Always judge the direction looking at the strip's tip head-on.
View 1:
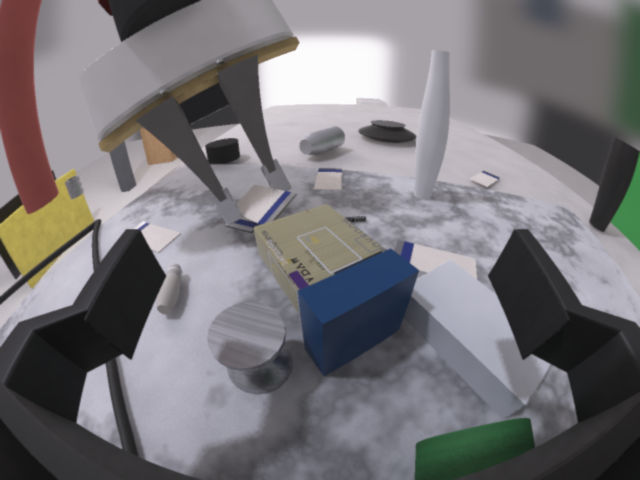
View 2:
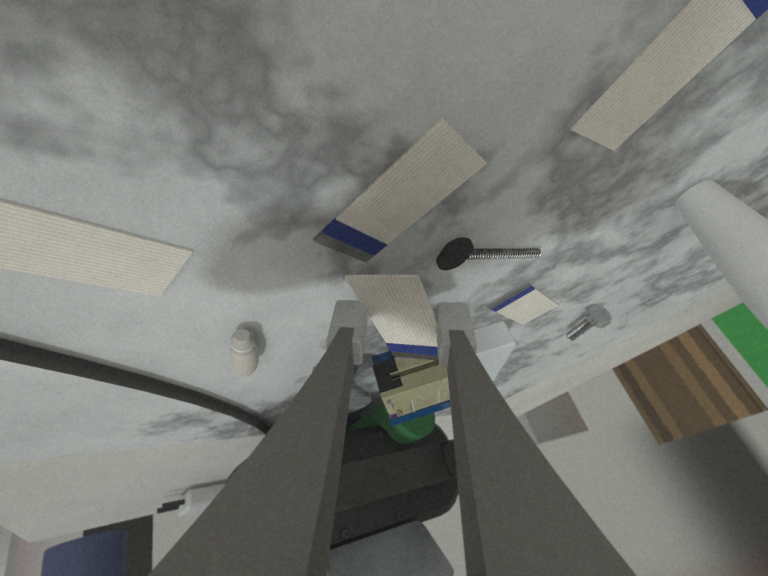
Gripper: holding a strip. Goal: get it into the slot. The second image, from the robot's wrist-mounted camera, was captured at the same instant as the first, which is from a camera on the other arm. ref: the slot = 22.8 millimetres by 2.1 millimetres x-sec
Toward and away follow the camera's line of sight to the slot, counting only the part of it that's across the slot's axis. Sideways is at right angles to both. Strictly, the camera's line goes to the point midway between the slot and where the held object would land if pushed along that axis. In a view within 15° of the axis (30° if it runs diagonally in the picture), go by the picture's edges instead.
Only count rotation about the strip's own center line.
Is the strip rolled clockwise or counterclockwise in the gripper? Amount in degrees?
counterclockwise, 12.5°
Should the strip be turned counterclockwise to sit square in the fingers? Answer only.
no
